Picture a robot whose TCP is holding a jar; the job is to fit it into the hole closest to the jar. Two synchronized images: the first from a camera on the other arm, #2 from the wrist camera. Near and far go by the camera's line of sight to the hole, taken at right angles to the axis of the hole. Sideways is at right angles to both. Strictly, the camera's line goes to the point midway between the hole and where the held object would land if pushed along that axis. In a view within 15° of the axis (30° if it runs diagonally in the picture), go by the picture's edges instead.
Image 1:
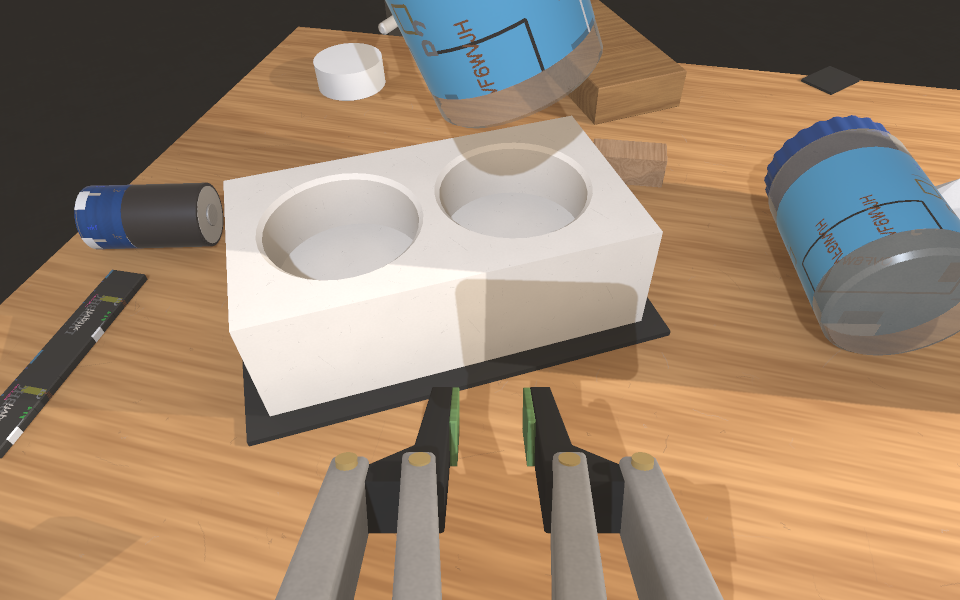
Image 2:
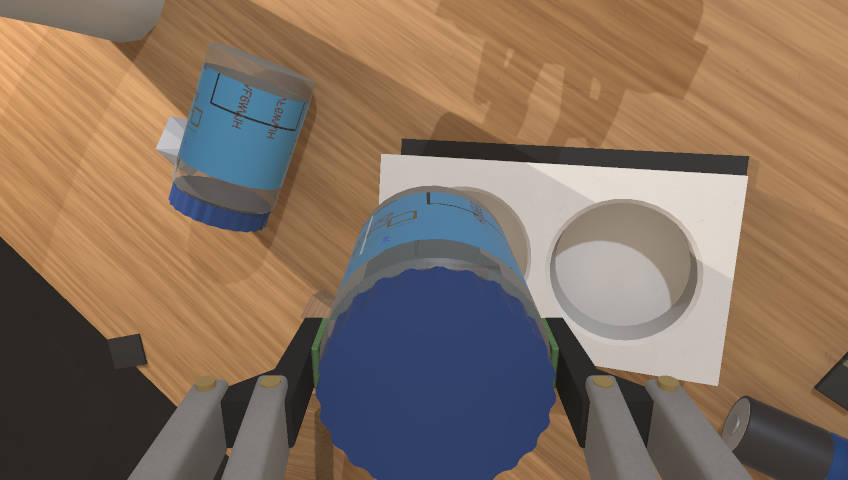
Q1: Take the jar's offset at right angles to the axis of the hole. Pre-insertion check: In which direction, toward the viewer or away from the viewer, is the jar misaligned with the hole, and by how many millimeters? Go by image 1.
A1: Toward the viewer, 5.7 mm
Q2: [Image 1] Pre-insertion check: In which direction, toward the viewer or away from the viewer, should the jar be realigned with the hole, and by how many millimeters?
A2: Away from the viewer, 5.7 mm
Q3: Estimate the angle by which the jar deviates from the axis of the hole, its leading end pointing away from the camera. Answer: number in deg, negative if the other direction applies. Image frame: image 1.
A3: -3.2
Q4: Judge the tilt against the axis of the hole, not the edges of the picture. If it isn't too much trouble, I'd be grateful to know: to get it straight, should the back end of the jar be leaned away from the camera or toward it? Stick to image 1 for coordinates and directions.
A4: Toward
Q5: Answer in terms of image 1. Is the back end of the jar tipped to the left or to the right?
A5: left
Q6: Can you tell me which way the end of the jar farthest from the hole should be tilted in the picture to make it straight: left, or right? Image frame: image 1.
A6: Right
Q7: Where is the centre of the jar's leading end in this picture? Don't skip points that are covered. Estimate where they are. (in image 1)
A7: [520, 81]
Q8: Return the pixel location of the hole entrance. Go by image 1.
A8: [513, 186]
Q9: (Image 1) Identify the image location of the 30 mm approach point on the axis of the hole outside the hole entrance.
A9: [514, 124]
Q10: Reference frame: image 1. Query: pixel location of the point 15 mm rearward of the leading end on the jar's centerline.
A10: [505, 43]
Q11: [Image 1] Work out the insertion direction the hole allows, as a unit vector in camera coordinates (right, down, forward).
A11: [0.02, 0.69, 0.73]
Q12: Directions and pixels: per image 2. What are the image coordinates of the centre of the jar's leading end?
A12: [431, 259]
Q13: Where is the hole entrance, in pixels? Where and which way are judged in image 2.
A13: [462, 255]
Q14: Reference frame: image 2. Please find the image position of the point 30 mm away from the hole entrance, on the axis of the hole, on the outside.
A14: [445, 265]
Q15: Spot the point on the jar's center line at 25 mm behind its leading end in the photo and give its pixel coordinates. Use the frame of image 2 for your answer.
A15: [432, 282]
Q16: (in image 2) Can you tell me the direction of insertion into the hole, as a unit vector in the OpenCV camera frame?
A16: [0.32, -0.12, 0.94]
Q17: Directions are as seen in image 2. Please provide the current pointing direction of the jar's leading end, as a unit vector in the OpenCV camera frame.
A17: [0.00, -0.32, 0.95]
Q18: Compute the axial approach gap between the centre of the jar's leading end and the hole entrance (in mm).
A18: 51.4
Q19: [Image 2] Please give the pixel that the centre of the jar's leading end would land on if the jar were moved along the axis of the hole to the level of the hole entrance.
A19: [463, 243]
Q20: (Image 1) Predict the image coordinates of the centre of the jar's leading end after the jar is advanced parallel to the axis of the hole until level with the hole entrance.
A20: [517, 194]
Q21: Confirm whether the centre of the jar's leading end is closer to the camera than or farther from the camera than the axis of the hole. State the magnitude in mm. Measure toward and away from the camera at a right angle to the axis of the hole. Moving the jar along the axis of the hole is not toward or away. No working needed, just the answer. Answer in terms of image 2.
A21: 3.4 mm closer
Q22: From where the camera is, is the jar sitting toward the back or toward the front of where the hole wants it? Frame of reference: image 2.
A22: front
